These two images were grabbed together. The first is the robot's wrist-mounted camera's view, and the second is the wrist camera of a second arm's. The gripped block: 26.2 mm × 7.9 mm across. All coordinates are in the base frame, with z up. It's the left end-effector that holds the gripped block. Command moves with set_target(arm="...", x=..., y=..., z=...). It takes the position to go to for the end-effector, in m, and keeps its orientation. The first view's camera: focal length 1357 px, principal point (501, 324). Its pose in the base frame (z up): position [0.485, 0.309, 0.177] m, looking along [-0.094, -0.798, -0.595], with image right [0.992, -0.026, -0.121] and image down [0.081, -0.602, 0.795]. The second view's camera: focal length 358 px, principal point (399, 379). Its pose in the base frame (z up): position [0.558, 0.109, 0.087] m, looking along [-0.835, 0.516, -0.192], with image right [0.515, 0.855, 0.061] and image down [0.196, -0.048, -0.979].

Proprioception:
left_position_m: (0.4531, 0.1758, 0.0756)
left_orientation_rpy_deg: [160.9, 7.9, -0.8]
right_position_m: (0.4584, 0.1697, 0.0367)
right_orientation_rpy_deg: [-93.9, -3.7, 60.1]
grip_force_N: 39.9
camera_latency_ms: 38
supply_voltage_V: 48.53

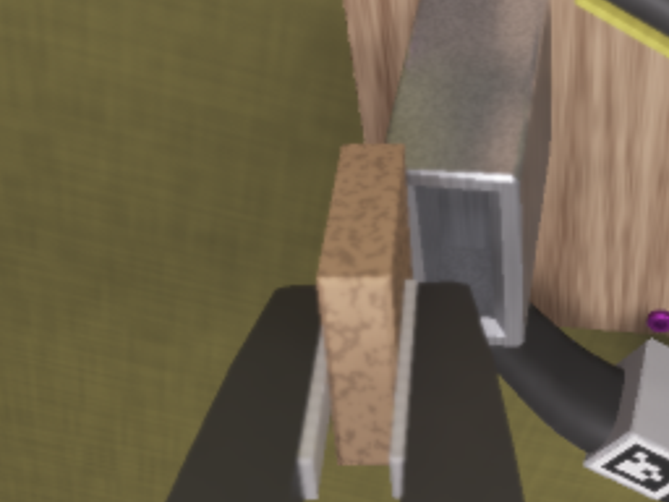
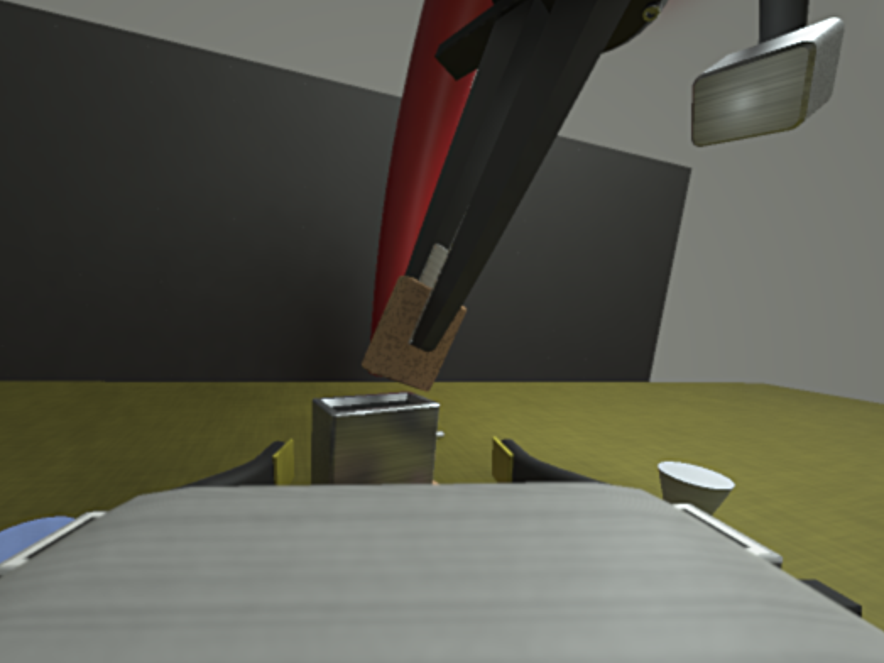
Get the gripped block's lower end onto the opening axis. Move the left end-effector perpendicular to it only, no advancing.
set_target(arm="left", x=0.4618, y=0.1640, z=0.0756)
